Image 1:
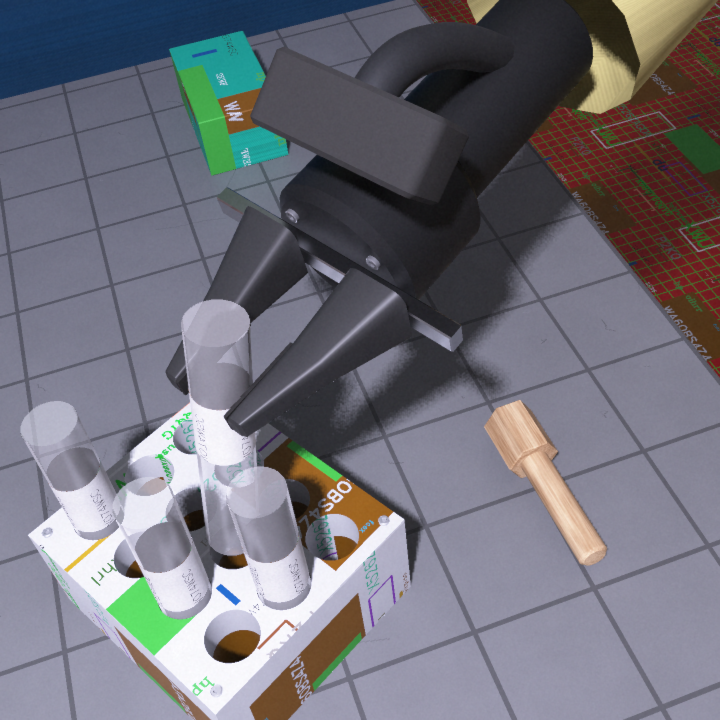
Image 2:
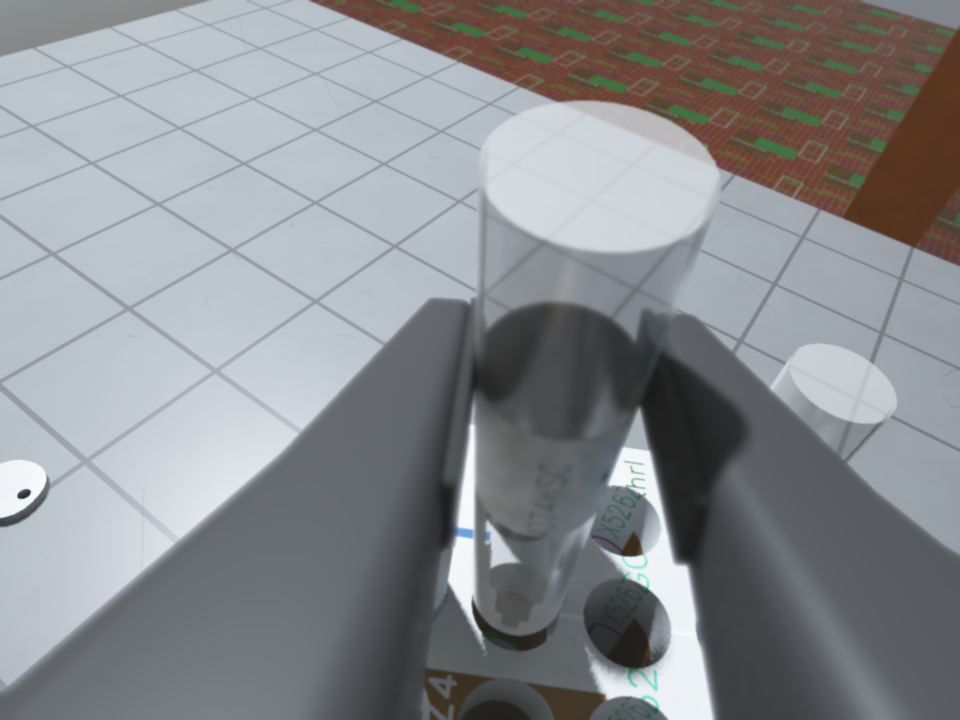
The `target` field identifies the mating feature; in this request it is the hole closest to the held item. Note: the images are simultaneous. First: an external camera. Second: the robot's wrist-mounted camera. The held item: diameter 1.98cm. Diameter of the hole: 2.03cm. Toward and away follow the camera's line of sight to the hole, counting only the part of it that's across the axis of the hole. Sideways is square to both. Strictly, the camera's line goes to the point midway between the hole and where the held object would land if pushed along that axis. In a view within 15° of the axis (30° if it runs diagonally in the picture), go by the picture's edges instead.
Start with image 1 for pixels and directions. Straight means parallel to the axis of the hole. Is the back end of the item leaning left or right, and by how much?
Right, 8°

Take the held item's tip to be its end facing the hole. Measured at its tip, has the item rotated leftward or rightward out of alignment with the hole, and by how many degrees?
Leftward, 8°

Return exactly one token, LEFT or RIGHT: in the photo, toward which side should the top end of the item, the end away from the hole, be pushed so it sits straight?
LEFT

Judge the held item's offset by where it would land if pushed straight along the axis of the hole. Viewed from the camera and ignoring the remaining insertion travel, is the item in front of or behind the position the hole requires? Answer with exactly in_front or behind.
in_front

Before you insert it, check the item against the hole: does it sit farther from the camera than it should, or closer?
Closer

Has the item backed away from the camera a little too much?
No
